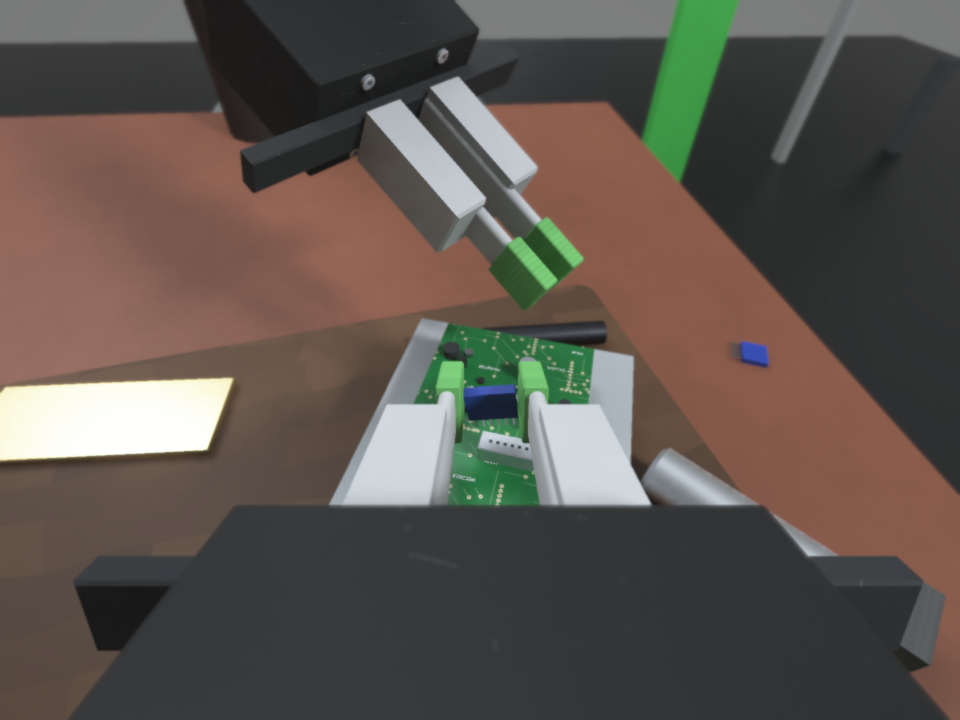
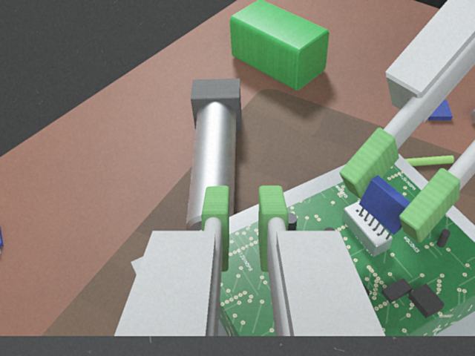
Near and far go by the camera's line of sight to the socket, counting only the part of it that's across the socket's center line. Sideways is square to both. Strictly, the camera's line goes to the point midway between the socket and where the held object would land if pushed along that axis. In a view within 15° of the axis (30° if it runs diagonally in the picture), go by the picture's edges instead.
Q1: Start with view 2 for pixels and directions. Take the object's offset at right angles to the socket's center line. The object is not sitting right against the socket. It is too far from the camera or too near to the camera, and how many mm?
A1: Too near to the camera, by 6 mm.

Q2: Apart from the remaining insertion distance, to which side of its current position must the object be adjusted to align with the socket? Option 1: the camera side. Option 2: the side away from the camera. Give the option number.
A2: 2

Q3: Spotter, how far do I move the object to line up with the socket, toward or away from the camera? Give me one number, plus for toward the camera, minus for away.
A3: -6 mm

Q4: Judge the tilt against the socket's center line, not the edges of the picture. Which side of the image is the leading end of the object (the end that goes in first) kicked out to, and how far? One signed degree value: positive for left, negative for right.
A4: 10°

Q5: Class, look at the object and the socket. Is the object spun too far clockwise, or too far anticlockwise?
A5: anticlockwise

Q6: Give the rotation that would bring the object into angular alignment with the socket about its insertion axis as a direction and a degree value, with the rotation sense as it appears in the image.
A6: clockwise 13 deg

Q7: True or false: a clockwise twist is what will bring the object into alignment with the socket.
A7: True

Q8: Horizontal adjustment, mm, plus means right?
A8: -2 mm

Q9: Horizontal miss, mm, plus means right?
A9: 2 mm

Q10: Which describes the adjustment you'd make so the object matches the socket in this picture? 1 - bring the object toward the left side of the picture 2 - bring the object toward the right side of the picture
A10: 1
